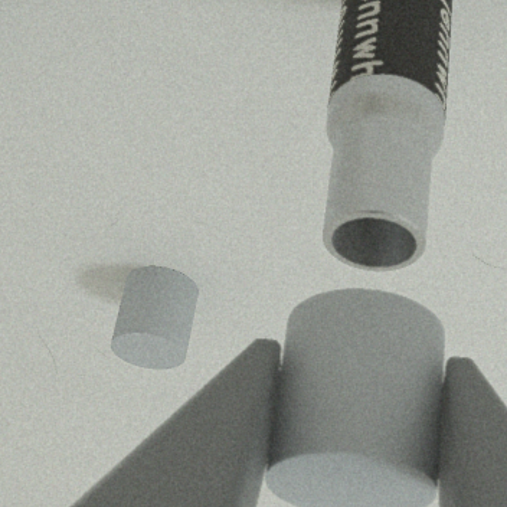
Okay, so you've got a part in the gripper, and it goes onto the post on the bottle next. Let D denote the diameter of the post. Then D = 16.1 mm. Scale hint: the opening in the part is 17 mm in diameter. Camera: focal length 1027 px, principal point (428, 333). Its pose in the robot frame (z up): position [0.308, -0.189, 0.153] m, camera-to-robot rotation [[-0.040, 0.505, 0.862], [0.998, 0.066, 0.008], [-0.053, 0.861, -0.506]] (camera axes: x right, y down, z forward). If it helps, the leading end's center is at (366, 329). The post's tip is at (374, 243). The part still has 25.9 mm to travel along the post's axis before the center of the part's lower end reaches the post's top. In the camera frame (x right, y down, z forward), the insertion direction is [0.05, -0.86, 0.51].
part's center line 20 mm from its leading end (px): (352, 477)
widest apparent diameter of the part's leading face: 158 px
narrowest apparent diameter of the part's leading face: 79 px
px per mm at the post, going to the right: 6.5
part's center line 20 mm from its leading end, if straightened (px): (352, 477)
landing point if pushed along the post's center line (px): (382, 169)

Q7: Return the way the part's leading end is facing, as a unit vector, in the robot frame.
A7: [0.00, 0.00, -1.00]

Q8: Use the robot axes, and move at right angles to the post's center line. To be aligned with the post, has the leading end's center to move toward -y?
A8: yes

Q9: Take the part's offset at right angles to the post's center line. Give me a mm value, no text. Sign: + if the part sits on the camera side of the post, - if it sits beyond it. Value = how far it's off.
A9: 18

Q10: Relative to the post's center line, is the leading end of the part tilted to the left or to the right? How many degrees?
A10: 0°

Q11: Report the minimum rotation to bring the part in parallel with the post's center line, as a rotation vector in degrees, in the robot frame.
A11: [0, 0, 0]
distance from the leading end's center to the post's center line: 18 mm
